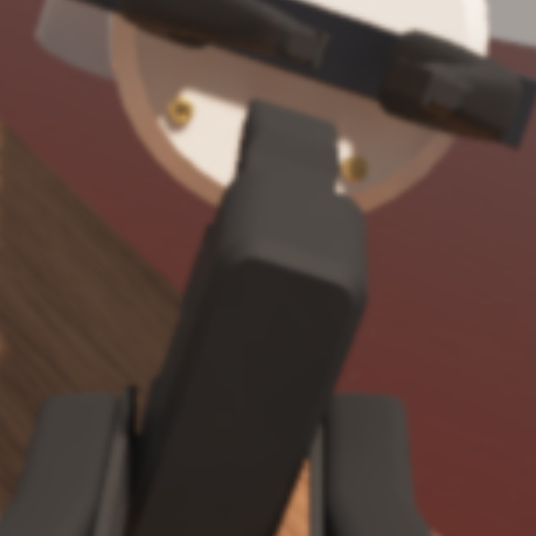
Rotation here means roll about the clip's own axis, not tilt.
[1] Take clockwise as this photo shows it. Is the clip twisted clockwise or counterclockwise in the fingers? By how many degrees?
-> clockwise, 19 degrees
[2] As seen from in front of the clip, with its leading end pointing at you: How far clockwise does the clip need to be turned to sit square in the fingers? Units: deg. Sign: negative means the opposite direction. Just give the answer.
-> 19
